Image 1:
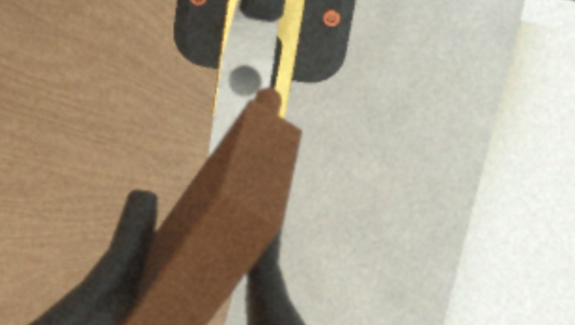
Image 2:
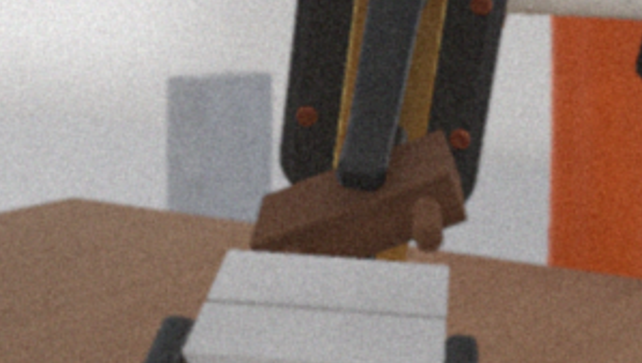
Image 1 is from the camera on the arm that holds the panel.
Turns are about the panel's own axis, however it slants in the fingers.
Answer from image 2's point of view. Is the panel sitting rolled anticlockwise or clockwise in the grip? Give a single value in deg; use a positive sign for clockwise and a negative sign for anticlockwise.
-29
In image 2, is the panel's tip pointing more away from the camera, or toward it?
Toward
